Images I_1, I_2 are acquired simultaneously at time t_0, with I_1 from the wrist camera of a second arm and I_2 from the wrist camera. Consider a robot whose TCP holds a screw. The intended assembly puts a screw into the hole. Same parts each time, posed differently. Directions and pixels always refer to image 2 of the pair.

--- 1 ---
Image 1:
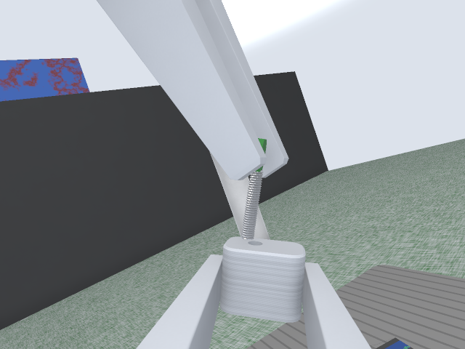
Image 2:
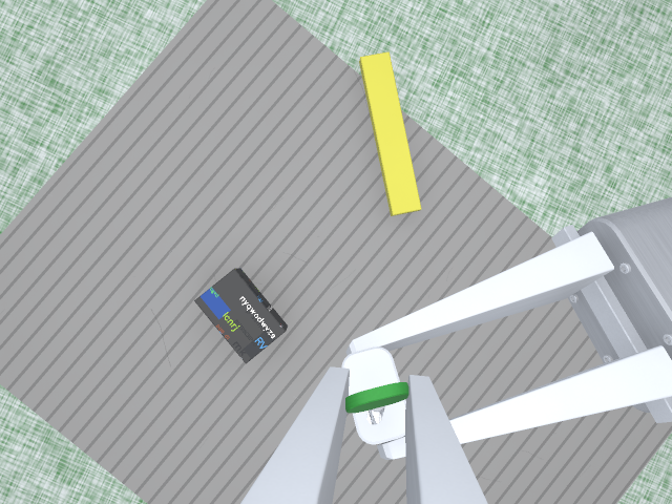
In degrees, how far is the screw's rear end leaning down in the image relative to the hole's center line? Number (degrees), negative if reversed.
-5

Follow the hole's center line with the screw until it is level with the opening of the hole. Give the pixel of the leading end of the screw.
[374, 417]

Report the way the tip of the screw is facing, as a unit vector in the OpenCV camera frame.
[0.05, 0.47, 0.88]

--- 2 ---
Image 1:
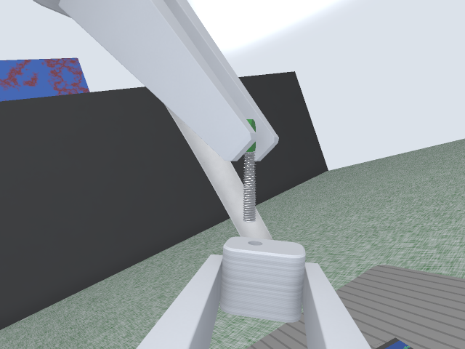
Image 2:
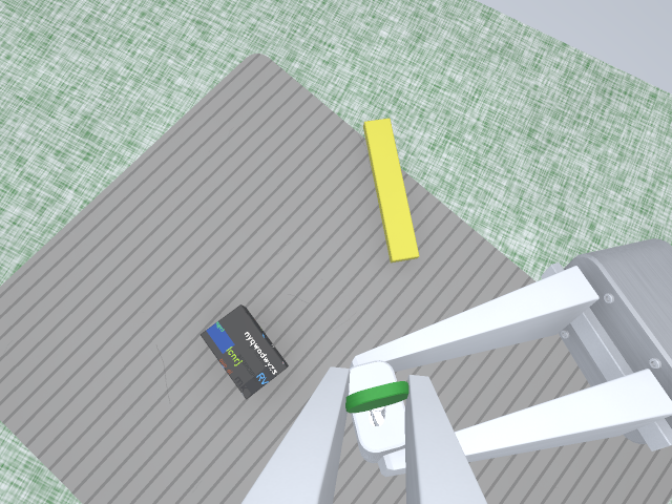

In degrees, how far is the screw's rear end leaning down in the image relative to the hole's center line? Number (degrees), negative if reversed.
4

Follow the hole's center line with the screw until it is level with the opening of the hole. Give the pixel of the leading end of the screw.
[376, 424]

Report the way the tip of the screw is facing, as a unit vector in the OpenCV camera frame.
[0.07, 0.49, 0.87]

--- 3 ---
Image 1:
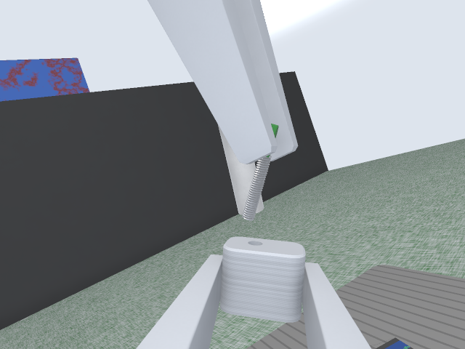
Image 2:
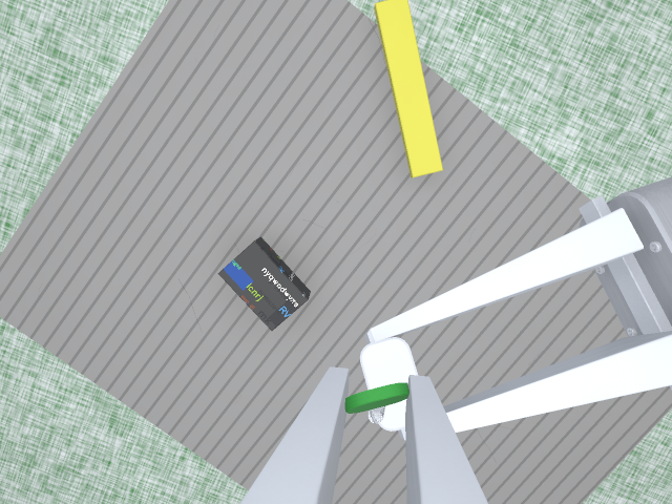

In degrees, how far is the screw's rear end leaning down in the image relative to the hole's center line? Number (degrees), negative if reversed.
-14

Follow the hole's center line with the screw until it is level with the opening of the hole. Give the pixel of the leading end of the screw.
[377, 412]

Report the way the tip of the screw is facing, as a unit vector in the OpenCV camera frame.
[0.07, 0.46, 0.89]

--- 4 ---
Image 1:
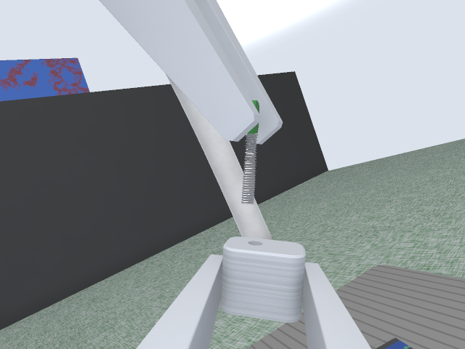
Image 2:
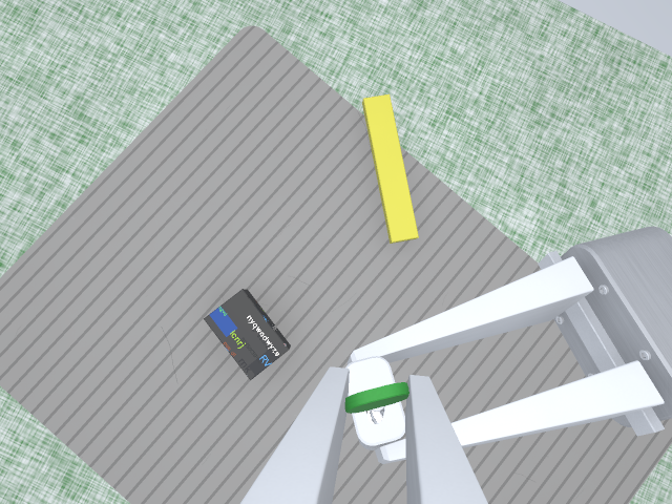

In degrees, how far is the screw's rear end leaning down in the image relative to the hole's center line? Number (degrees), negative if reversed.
0

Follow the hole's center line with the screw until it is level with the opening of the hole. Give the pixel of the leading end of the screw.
[375, 421]

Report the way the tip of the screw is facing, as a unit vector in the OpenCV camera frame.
[0.06, 0.46, 0.88]

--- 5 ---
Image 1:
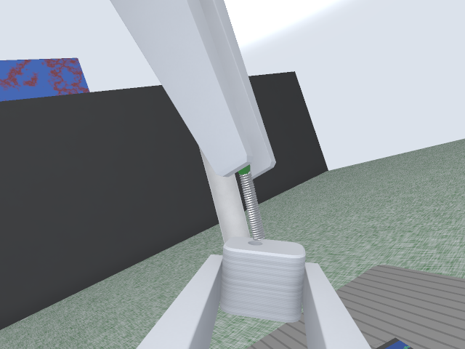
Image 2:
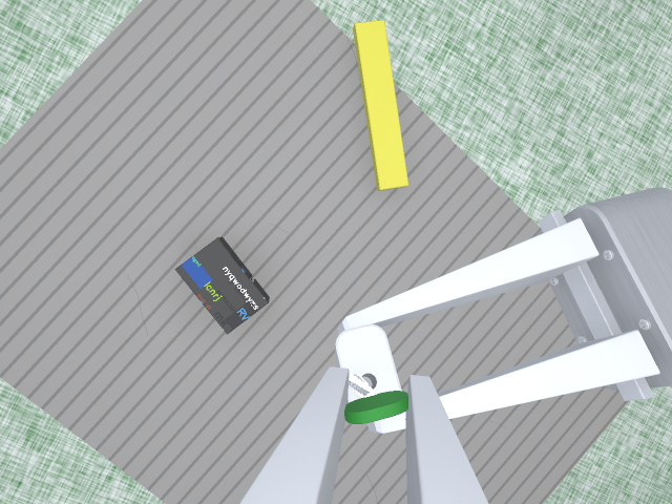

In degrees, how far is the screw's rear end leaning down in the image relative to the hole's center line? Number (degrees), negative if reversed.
14

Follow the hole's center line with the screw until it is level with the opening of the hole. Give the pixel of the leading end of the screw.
[354, 381]

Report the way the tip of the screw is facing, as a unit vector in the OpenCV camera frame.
[-0.13, 0.08, 0.99]
